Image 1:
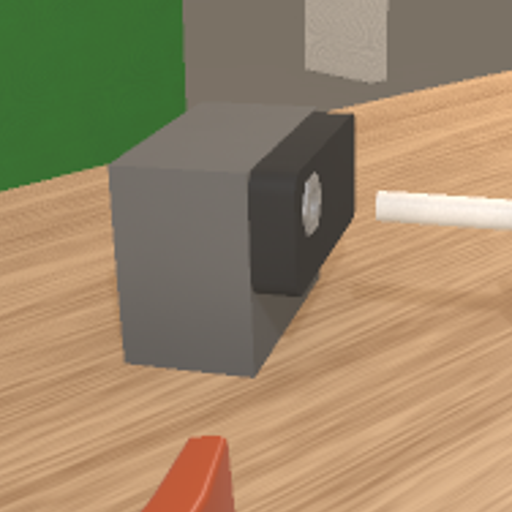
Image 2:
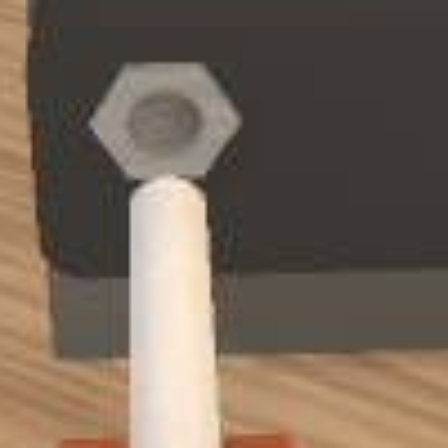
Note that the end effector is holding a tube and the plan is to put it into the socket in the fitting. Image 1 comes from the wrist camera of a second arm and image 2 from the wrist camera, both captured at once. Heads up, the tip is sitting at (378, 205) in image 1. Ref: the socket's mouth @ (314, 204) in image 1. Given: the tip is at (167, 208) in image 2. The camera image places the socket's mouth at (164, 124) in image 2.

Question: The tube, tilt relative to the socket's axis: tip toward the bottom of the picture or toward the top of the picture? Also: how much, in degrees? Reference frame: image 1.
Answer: 0°
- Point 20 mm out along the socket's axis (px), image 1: (381, 209)
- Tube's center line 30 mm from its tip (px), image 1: (482, 213)
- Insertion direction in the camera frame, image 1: [-0.98, -0.07, 0.17]
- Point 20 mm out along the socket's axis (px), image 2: (167, 220)
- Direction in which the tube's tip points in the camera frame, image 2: [0.00, -0.54, 0.84]
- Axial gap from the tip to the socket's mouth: 19 mm
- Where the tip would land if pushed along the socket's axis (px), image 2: (164, 117)
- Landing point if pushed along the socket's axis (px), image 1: (314, 201)
